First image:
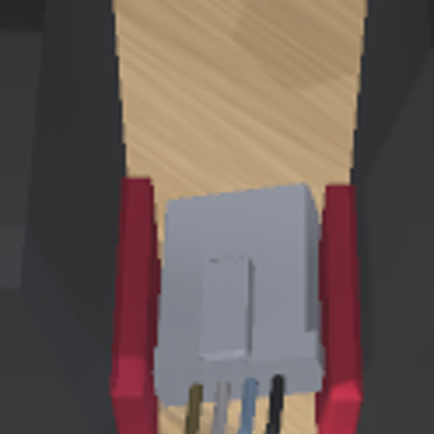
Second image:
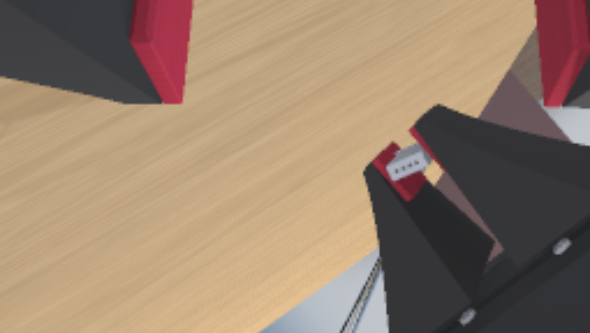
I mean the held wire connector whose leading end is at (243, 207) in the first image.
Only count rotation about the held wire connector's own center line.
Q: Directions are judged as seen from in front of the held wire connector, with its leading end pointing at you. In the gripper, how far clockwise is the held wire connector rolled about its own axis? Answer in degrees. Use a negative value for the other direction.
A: 16

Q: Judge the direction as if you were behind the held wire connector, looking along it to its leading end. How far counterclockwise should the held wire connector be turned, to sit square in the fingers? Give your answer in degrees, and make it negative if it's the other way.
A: -16

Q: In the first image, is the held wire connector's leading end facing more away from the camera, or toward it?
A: Away

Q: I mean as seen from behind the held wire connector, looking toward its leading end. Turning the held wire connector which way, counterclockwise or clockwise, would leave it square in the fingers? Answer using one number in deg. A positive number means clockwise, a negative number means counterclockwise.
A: 16
